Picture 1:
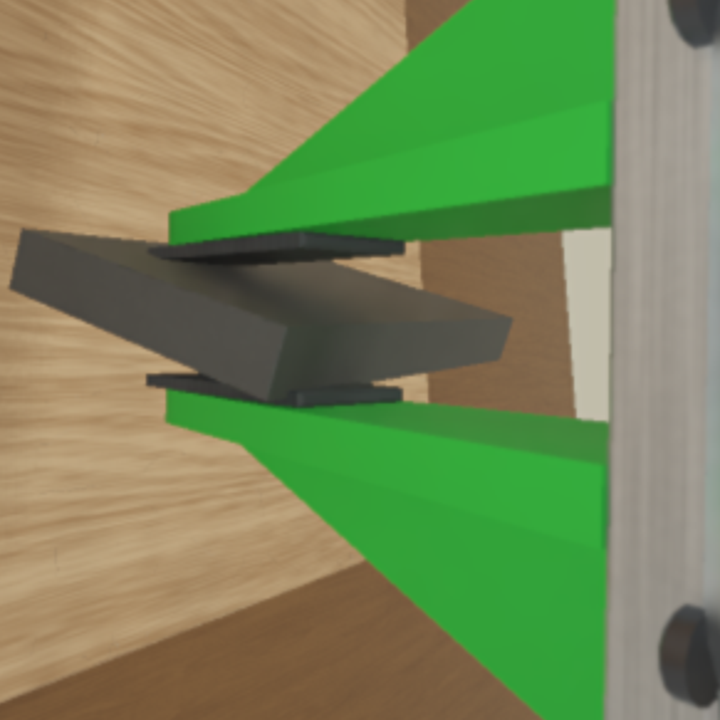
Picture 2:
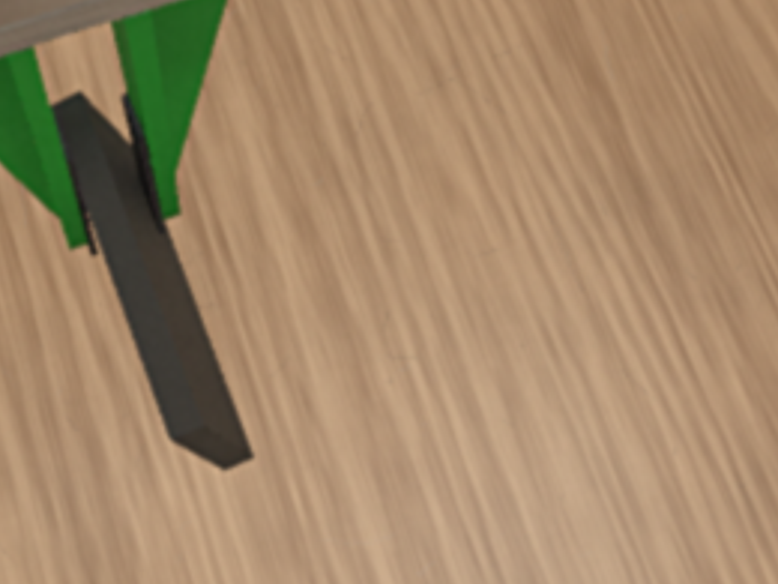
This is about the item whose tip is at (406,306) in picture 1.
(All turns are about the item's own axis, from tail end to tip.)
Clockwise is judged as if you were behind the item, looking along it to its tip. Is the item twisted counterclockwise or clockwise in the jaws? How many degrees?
Clockwise, 17.1 degrees
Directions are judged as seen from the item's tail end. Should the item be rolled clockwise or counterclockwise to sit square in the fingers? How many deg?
Counterclockwise, 17.1 degrees
